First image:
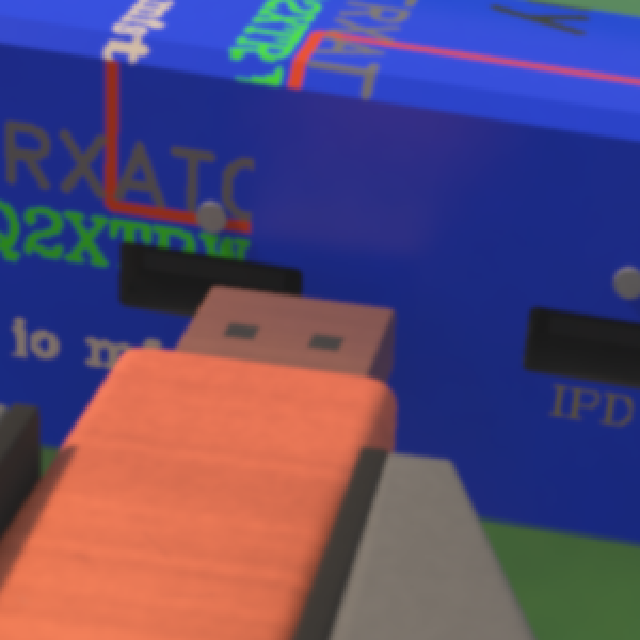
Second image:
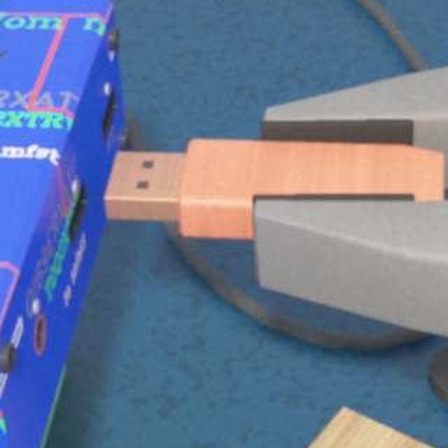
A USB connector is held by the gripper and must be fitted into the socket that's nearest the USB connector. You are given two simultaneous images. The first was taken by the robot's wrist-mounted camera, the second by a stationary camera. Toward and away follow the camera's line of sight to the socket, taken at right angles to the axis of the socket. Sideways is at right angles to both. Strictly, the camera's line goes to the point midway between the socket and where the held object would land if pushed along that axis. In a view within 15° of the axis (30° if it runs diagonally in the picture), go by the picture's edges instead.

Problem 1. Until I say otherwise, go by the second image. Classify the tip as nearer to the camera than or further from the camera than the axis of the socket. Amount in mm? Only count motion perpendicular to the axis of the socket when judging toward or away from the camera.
5.4 mm further

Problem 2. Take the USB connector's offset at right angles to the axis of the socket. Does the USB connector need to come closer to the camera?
Yes.

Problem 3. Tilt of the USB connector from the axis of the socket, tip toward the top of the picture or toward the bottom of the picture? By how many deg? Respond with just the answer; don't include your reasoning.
0°

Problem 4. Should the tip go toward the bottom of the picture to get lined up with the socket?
Yes

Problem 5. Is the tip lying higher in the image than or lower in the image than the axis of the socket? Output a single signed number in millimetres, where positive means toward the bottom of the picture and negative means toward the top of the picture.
-4.8
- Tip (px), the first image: (303, 327)
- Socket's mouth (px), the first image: (210, 287)
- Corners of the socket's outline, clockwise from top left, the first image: (119, 239), (303, 269), (299, 335), (118, 305)
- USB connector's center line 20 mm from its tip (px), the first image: (222, 490)
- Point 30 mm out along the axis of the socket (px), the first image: (59, 534)
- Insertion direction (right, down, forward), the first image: [0.12, -0.47, 0.87]
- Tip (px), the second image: (111, 184)
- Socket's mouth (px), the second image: (78, 213)
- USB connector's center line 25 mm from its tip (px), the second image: (266, 189)
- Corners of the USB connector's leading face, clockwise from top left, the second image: (116, 150), (119, 172), (106, 219), (103, 197)
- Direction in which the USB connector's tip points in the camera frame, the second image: [-0.99, -0.04, 0.16]
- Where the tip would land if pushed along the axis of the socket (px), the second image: (86, 183)
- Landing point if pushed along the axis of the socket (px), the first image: (317, 299)

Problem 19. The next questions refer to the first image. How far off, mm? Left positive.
-6.5 mm
